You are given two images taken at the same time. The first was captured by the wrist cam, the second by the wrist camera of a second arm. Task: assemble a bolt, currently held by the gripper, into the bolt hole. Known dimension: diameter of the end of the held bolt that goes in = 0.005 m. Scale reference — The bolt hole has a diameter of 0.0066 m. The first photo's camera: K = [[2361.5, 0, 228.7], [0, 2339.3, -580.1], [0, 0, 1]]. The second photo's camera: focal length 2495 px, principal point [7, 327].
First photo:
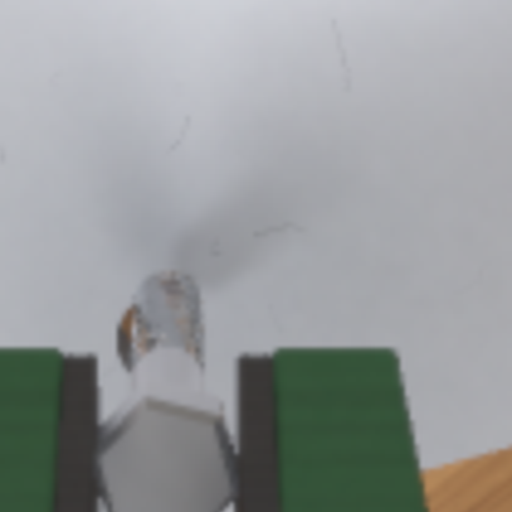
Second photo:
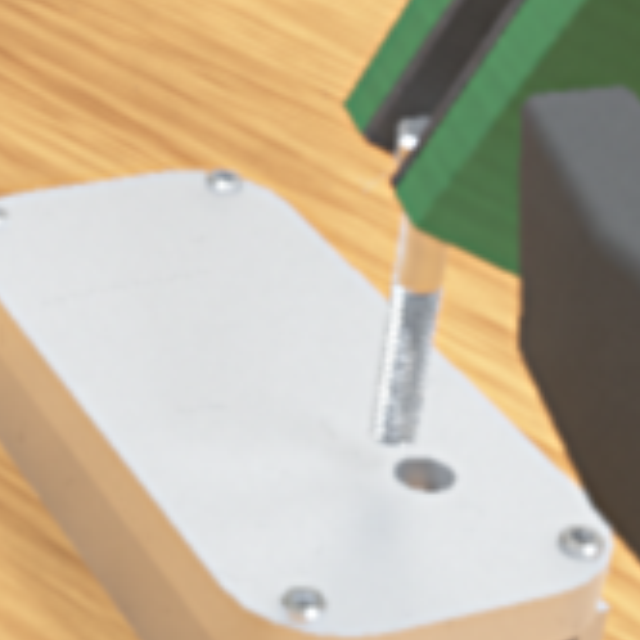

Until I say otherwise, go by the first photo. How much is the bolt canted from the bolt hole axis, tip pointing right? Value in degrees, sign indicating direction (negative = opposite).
-2

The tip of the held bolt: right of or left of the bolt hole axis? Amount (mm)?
Right, 0.1 mm

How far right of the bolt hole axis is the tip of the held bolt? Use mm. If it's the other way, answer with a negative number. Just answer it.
0.1

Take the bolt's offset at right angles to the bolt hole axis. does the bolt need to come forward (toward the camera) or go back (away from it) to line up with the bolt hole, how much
back, 3.8 mm

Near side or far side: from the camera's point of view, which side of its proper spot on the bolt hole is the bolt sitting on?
Near side
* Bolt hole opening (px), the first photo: [161, 340]
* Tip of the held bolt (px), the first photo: [167, 303]
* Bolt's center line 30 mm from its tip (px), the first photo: [166, 451]
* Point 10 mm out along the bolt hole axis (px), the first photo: [155, 382]
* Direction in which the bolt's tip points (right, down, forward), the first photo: [-0.02, 0.08, 1.00]
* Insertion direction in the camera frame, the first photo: [0.01, 0.10, 1.00]
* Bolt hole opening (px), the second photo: [424, 474]
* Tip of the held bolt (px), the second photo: [392, 437]
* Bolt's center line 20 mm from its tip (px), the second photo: [421, 263]
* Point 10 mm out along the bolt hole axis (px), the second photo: [438, 392]
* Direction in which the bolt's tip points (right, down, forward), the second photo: [-0.06, 0.87, 0.49]
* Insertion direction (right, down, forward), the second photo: [-0.05, 0.85, 0.52]
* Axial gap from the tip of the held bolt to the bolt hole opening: 4.3 mm
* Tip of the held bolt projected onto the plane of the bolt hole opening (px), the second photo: [386, 472]
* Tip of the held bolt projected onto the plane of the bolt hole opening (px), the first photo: [169, 287]
